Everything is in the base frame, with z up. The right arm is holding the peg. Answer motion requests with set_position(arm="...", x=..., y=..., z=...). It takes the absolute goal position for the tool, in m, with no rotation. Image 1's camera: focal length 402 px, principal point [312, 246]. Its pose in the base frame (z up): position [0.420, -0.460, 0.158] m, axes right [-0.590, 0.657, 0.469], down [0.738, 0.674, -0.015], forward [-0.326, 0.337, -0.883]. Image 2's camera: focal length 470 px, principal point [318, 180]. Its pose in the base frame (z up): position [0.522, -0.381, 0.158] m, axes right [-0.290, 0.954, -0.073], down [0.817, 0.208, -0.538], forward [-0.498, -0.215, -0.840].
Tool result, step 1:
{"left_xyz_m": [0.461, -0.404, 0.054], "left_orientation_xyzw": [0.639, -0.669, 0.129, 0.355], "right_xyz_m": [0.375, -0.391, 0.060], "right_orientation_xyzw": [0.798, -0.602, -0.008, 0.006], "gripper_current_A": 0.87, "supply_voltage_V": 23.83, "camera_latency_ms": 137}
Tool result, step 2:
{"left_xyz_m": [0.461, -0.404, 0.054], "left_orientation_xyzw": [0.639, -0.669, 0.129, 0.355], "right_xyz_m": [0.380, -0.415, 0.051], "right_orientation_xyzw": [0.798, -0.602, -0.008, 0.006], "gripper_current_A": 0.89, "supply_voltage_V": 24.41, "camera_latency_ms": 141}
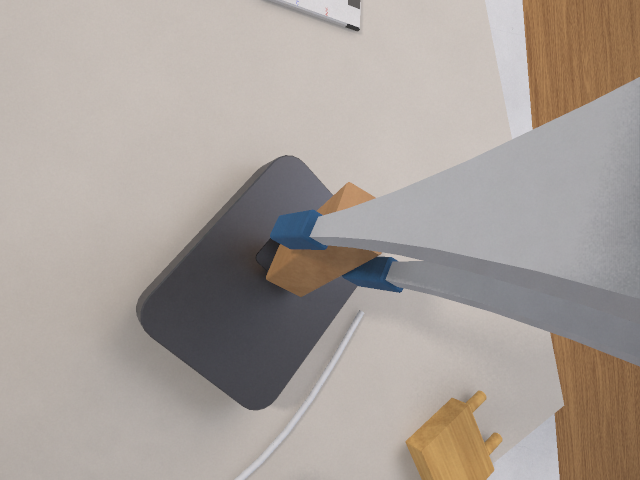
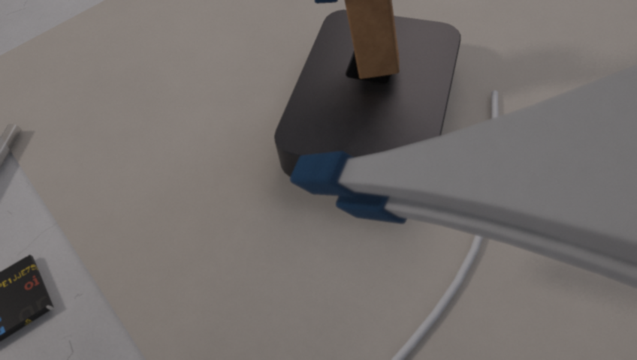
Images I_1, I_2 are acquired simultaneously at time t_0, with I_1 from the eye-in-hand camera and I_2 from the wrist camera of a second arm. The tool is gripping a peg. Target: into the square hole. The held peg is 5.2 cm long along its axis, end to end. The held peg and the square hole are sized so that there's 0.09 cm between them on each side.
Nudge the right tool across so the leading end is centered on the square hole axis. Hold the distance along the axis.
set_position(arm="right", x=0.377, y=-0.419, z=0.051)
